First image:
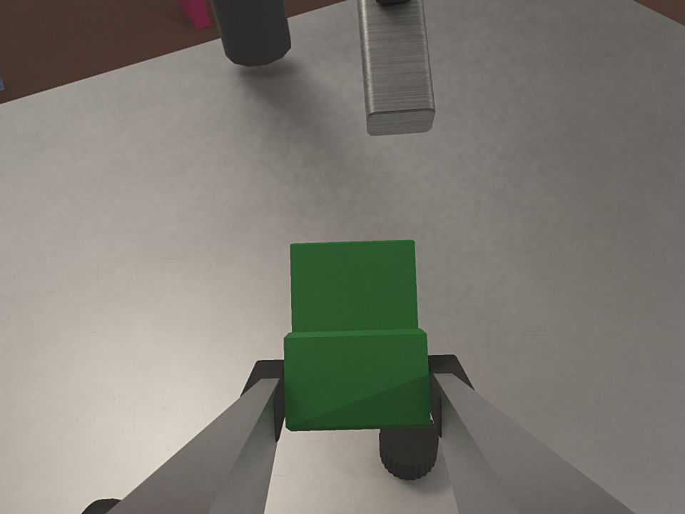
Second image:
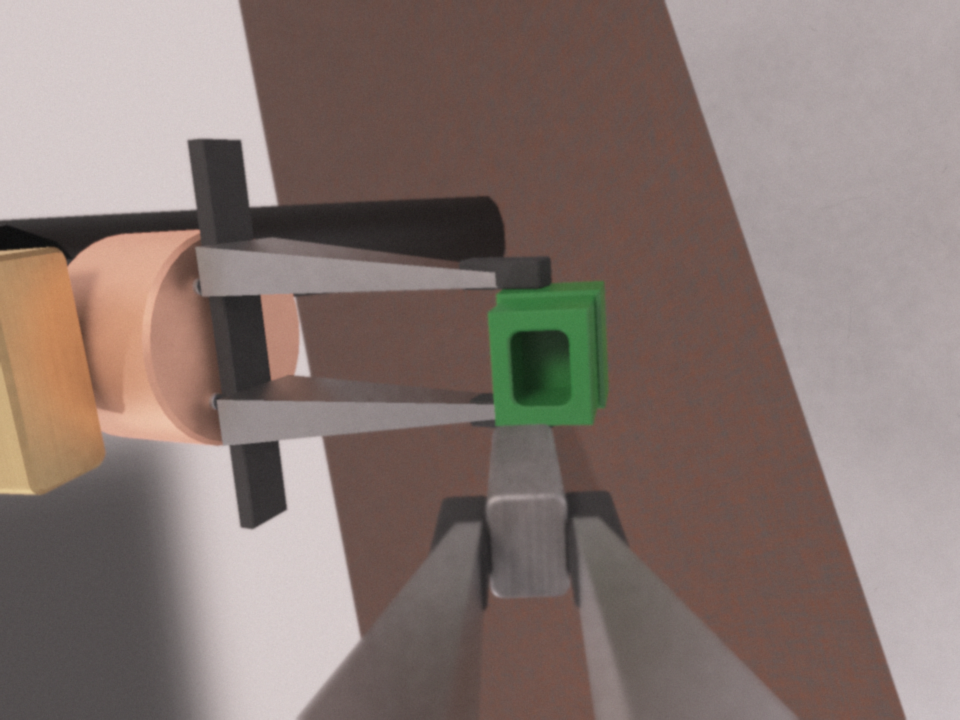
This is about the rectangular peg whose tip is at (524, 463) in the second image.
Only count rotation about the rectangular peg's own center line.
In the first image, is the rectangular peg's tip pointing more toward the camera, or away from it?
toward
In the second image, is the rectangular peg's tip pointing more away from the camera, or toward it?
away
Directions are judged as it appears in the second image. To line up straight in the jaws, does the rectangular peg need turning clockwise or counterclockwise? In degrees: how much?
0 deg
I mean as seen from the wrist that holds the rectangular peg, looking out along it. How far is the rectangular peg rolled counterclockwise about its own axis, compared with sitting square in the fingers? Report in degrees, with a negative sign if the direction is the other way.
0
